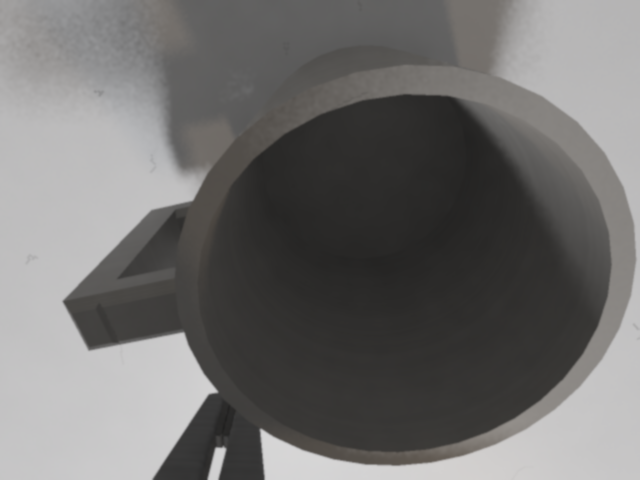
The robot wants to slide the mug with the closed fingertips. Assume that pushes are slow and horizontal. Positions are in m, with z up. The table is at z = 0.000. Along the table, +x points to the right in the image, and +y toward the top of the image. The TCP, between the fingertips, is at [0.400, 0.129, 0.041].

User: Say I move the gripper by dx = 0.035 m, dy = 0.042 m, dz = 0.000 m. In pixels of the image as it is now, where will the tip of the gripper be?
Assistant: [358, 271]

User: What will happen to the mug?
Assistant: It slides, and turns counterclockwise by about 30° (seen from above).

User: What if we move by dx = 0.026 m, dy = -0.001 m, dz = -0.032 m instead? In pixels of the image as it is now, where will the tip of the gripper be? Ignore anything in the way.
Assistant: [323, 336]

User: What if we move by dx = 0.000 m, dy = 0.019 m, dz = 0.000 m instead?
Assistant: [228, 344]

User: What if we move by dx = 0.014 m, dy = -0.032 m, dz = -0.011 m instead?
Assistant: [287, 447]

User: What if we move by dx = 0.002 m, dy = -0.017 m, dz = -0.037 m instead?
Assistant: [258, 362]

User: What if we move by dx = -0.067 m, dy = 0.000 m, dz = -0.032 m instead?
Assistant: [63, 331]

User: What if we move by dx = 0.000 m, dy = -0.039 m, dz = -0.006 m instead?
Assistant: [245, 473]

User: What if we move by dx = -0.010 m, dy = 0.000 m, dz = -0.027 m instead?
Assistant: [218, 341]
